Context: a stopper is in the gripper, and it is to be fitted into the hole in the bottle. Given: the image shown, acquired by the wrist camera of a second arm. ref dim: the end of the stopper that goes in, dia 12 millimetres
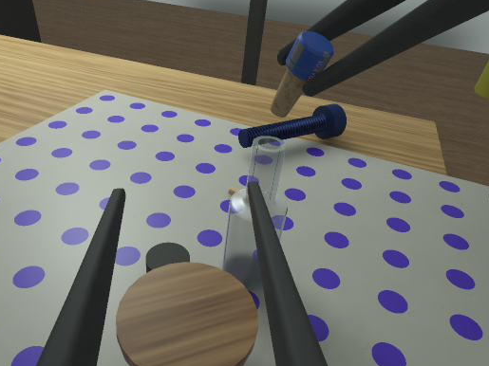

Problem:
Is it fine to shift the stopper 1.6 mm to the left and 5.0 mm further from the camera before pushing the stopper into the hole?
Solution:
No. Tilt the stopper's top 17° to the left and 13° further from the camera, pivoting on its tip. Then make that move, and push it straight in.
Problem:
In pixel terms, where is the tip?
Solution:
(278, 110)
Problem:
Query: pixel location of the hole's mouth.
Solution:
(269, 143)
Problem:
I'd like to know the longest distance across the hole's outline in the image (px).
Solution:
23
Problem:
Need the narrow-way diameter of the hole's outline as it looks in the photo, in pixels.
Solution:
11
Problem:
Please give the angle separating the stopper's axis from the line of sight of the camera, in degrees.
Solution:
56
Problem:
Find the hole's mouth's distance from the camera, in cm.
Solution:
20.9 cm
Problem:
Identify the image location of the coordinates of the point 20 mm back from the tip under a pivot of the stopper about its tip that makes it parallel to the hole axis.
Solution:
(286, 69)
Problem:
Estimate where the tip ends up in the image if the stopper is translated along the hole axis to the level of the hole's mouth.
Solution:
(271, 148)
